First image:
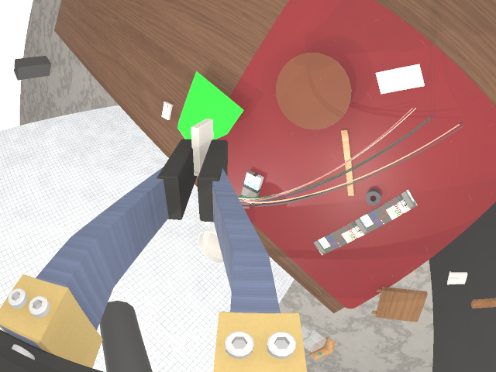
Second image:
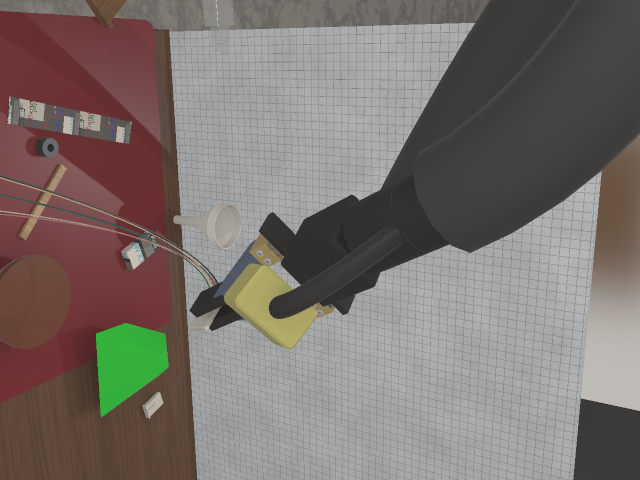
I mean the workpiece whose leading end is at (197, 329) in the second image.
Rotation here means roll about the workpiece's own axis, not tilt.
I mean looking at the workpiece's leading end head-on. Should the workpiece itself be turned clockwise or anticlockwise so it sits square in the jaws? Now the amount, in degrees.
19° anticlockwise

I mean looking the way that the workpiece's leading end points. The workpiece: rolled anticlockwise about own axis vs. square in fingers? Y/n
Yes

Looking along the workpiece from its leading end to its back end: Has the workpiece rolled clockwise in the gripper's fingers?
Yes
